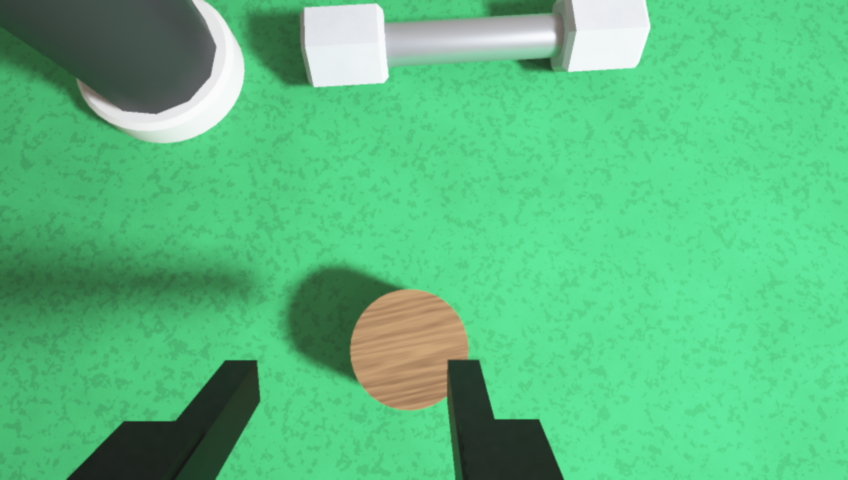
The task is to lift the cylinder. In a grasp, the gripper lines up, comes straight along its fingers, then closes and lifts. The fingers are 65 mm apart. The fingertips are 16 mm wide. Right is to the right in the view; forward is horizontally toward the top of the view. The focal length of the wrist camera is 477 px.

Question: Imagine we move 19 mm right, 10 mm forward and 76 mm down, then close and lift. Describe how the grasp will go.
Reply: It's held firmly, and lifts cleanly.

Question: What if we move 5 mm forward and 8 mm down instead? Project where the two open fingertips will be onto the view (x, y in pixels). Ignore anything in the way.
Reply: (267, 364) and (445, 363)

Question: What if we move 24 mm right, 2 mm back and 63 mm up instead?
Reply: (273, 415) and (572, 413)

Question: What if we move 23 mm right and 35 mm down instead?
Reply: (341, 373) and (496, 372)

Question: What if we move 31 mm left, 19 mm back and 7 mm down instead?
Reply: (174, 435) and (359, 434)
